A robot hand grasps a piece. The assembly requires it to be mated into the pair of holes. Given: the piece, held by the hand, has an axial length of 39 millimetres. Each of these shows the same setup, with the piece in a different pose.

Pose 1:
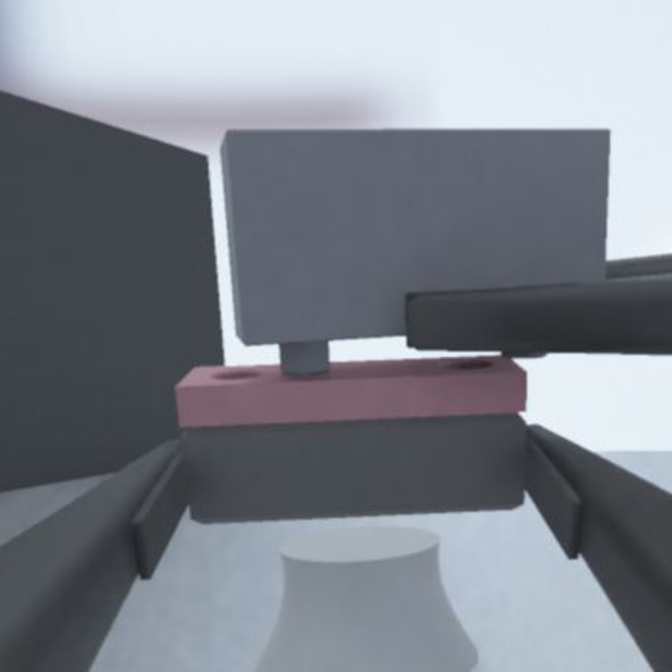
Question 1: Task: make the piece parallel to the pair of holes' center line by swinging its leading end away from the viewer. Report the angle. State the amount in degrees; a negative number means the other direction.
2
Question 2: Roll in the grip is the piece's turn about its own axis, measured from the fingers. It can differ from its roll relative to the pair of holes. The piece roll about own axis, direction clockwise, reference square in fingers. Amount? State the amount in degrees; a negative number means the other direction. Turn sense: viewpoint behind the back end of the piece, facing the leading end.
-12
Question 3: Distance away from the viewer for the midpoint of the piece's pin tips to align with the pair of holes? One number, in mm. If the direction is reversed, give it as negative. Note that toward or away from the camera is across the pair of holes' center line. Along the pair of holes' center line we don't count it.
0
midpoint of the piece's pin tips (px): (418, 364)
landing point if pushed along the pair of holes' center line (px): (418, 366)

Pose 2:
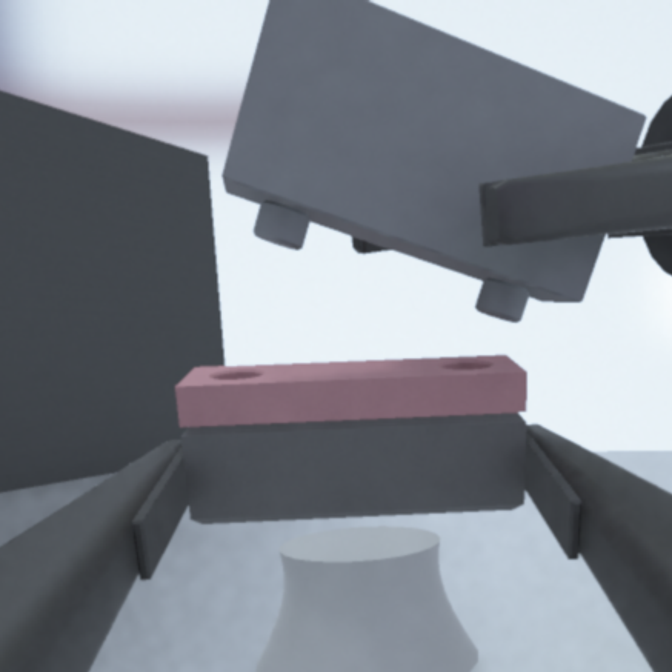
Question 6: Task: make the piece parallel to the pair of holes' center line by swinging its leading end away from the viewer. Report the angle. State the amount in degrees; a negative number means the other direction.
8
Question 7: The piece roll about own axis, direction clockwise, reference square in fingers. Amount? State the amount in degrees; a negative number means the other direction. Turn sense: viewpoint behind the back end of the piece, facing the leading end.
25
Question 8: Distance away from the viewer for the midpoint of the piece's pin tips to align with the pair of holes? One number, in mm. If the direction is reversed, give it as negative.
-1
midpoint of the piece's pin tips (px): (390, 281)
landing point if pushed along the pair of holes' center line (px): (392, 367)

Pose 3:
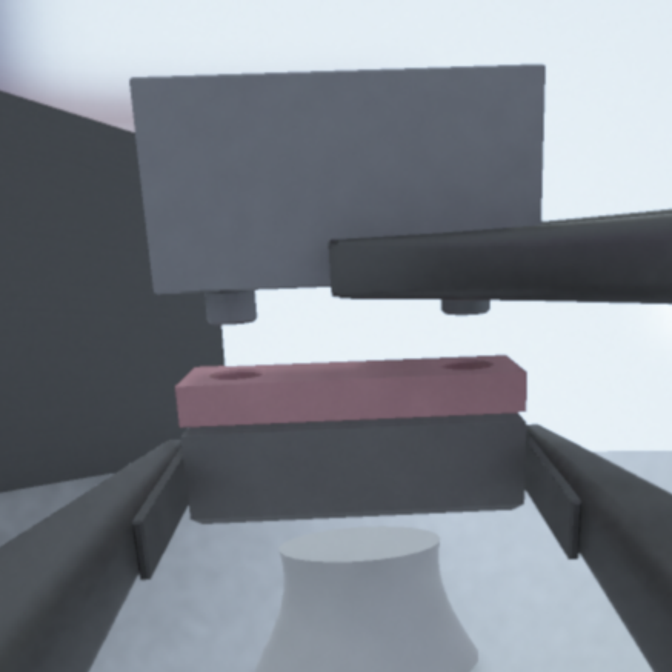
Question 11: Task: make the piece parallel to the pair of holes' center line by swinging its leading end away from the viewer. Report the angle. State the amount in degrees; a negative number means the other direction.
0
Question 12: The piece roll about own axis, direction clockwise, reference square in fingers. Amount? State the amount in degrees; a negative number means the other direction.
0
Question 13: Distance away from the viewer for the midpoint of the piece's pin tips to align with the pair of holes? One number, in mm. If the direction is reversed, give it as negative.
0
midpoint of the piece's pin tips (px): (349, 317)
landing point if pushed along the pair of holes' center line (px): (351, 369)

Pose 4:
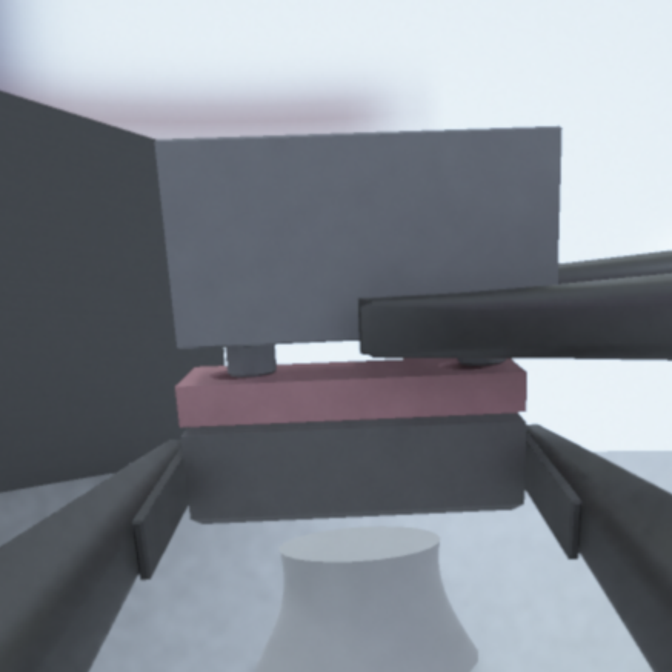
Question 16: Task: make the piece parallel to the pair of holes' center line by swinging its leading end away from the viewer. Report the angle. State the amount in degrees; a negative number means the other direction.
1
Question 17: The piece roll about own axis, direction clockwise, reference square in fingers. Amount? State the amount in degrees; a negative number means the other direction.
5
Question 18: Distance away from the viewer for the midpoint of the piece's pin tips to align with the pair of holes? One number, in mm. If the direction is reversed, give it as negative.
1
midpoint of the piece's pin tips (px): (367, 368)
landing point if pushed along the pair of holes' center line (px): (367, 369)

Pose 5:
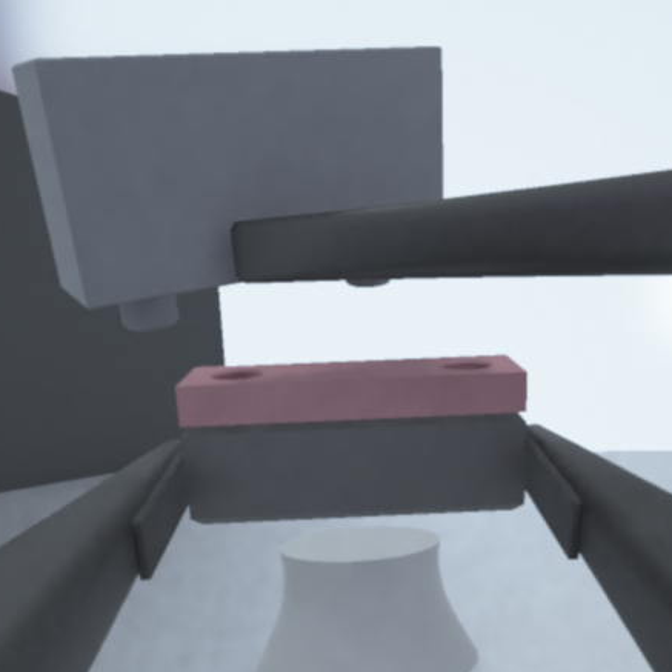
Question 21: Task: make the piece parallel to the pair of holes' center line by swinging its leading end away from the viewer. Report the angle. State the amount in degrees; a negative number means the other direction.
-9
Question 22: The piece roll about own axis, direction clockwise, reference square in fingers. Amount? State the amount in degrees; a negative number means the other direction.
-29
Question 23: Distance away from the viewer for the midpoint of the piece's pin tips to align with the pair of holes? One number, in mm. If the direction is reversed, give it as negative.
0
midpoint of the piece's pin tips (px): (267, 302)
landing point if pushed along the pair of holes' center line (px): (273, 373)

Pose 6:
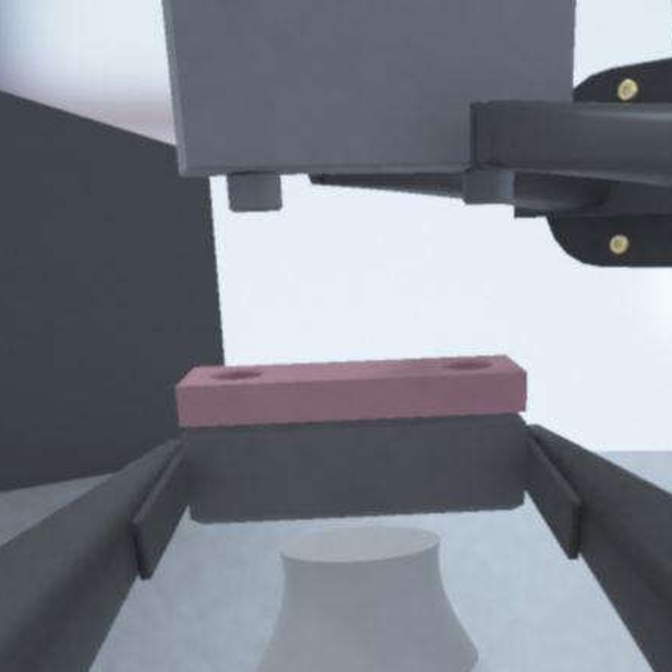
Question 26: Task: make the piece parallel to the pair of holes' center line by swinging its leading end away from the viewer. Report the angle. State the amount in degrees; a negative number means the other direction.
0
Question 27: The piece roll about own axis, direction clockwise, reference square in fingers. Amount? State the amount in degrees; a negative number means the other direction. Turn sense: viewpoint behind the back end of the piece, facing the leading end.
29
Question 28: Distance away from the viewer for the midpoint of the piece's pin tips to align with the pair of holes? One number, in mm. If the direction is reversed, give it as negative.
0
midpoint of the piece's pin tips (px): (376, 207)
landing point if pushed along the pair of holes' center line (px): (382, 368)
